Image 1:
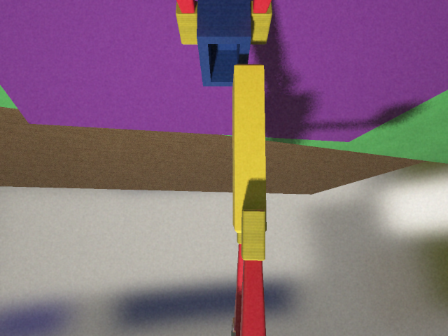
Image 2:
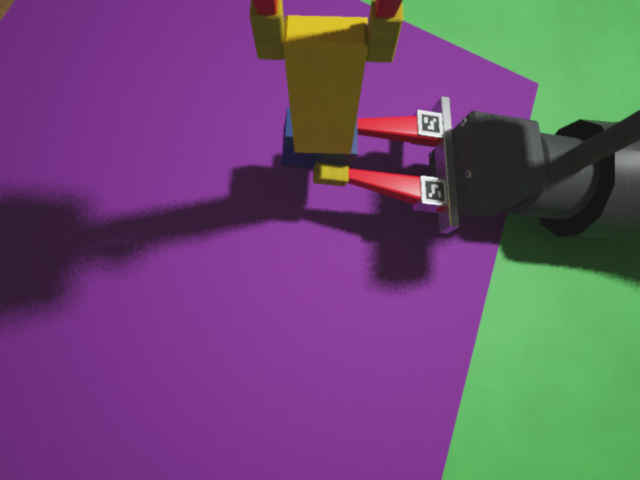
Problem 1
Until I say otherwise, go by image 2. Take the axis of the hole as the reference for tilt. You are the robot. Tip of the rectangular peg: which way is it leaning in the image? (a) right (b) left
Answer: a

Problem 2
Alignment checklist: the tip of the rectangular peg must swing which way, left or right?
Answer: left

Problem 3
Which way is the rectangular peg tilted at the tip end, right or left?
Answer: Right

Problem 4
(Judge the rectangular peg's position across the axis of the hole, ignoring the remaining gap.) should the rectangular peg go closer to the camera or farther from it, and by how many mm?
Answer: farther from the camera, 11.1 mm
